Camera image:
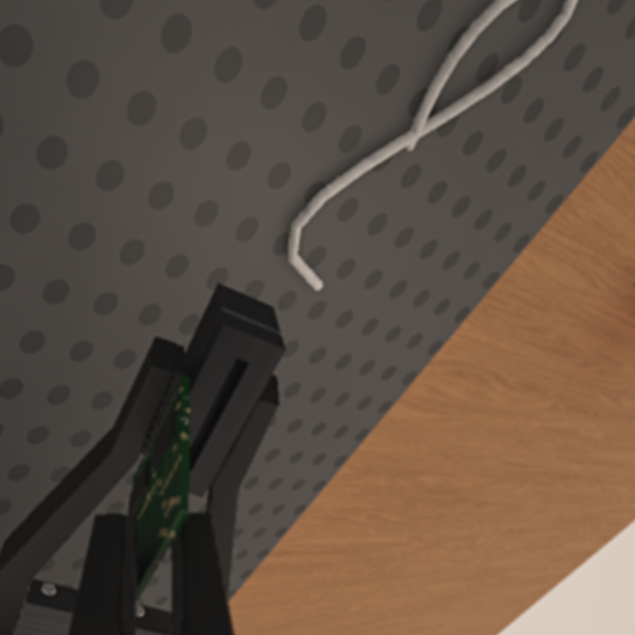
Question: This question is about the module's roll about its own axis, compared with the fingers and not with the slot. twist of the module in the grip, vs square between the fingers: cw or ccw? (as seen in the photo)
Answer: cw
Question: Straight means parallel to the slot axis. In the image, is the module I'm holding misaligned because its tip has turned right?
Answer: Yes
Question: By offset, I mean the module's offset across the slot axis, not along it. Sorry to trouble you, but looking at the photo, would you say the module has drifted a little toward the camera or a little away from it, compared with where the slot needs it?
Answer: away
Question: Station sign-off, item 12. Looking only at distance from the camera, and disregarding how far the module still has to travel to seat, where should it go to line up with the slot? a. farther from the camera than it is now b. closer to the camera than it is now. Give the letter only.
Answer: b
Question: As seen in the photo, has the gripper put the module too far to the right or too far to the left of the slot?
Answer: It has put it too far to the left.
